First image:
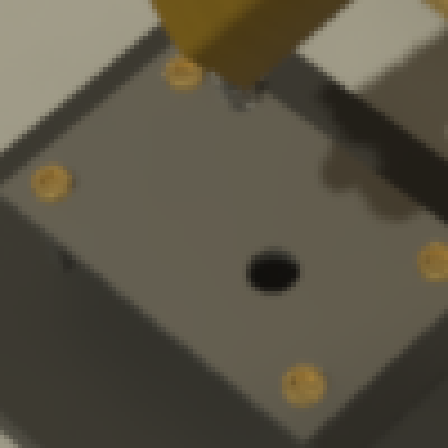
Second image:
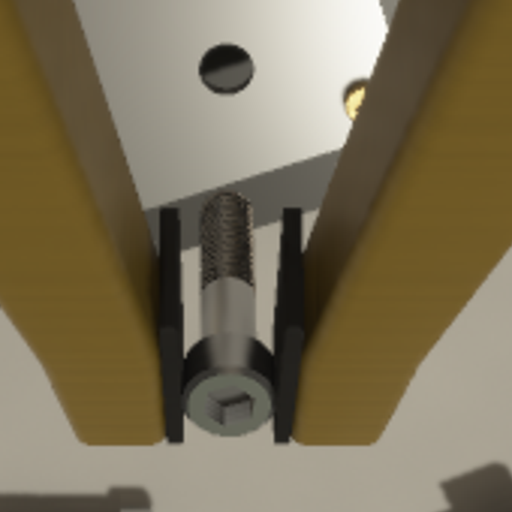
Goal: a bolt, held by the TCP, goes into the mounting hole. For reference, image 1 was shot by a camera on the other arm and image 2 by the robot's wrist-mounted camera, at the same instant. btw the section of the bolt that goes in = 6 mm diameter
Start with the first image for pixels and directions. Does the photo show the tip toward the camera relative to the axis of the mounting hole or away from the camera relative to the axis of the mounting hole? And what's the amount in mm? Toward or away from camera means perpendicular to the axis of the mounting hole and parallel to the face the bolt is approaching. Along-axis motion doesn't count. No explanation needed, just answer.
0.0 mm
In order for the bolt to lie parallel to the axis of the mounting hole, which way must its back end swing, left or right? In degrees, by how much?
Can't tell exactly from this view: probably between 16° left and 20° right. I'd look again from closer, or from another side.
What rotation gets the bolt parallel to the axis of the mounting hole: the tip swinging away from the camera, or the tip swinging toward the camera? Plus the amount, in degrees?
Hard to tell from this view: somewhere between 22° toward and 14° away. I'd look again from closer, or from another side.
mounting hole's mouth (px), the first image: (273,271)
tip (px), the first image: (243,91)
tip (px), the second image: (226,211)
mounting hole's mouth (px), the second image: (226,69)
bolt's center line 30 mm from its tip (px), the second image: (229,385)
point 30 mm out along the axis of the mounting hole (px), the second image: (226,179)
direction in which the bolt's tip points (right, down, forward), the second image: [0.00, -0.68, 0.74]
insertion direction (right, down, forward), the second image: [0.01, -0.60, 0.80]
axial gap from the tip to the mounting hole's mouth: 37.5 mm
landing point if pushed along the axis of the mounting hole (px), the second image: (226,69)
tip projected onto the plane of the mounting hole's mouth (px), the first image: (273,271)
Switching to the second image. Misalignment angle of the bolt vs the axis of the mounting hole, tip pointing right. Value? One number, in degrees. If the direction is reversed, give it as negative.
0
